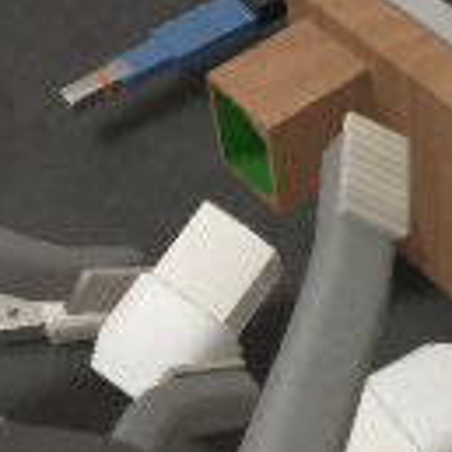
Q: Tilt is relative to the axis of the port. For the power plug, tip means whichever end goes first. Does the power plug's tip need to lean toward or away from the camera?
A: It needs to lean away from the camera.

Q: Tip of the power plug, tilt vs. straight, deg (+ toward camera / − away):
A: 8°

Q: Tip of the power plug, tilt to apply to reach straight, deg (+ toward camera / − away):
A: -8°

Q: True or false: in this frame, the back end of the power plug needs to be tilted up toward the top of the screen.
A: True

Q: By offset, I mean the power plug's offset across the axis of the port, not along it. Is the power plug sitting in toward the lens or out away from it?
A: out

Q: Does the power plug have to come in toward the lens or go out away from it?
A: in

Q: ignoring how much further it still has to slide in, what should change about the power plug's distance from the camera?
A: make it closer

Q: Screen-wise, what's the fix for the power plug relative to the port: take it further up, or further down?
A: Take it further up on the screen.
